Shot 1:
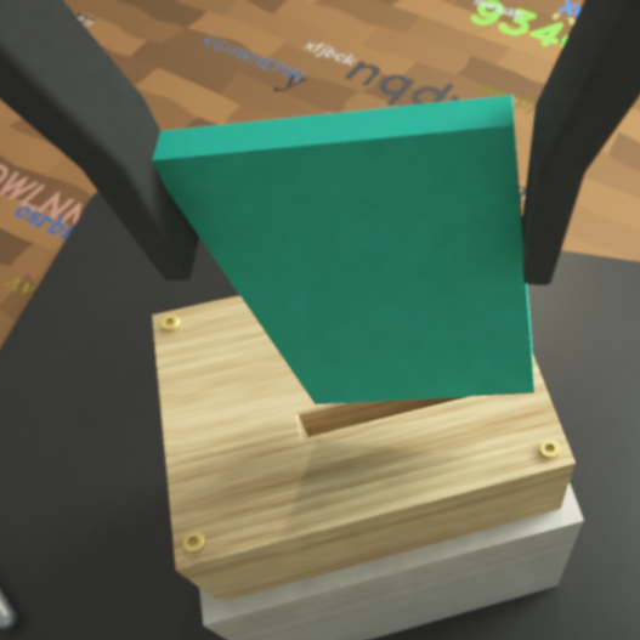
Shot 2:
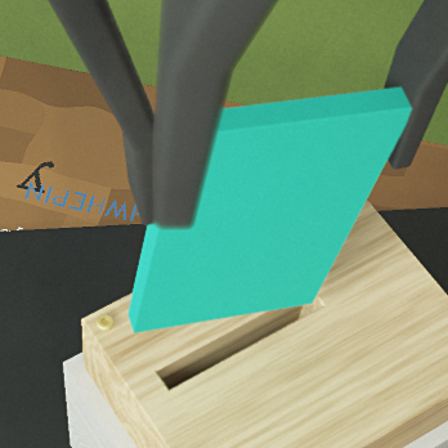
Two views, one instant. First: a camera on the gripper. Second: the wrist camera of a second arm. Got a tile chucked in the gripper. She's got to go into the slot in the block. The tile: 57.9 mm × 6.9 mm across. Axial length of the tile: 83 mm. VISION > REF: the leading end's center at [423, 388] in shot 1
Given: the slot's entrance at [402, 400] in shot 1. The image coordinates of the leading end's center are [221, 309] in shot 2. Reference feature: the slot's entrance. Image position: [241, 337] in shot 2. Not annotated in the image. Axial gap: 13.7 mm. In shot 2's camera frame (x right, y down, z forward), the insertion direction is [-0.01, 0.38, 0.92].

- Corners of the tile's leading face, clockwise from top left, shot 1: [317, 382], [533, 370], [534, 393], [315, 405]
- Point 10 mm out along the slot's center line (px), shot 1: [399, 381]
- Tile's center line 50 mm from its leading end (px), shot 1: [377, 264]
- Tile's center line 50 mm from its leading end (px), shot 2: [261, 202]
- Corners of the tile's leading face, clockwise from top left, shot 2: [127, 314], [304, 285], [312, 303], [133, 333]
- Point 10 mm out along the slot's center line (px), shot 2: [245, 321]
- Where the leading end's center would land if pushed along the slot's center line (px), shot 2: [216, 331]
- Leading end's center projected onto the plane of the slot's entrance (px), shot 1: [426, 413]

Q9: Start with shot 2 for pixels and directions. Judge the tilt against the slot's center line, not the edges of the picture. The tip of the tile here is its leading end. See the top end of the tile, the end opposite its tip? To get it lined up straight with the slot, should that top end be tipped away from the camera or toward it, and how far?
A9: Toward the camera, 5 degrees.

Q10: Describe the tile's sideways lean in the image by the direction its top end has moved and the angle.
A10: Right, 5°

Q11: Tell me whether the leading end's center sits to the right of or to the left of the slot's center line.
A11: Left

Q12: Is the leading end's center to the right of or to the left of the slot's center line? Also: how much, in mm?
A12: Left, 8.0 mm

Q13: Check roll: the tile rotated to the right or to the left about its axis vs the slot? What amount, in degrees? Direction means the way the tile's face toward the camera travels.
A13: Left, 16 deg

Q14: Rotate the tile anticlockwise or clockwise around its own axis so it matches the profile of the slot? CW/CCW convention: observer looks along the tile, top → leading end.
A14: Anticlockwise

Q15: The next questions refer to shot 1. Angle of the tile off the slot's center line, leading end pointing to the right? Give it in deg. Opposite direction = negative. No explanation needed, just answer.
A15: 7

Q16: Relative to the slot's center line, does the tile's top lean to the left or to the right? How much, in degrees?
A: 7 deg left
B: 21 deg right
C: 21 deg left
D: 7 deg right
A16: A

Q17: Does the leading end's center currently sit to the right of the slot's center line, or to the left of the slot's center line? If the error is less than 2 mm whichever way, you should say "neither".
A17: Right

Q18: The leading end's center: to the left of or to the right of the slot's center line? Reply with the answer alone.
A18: Right

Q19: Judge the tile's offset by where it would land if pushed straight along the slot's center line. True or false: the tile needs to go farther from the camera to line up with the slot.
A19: True

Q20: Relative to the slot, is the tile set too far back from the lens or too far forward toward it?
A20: Too far forward toward the lens, 5.3 mm.
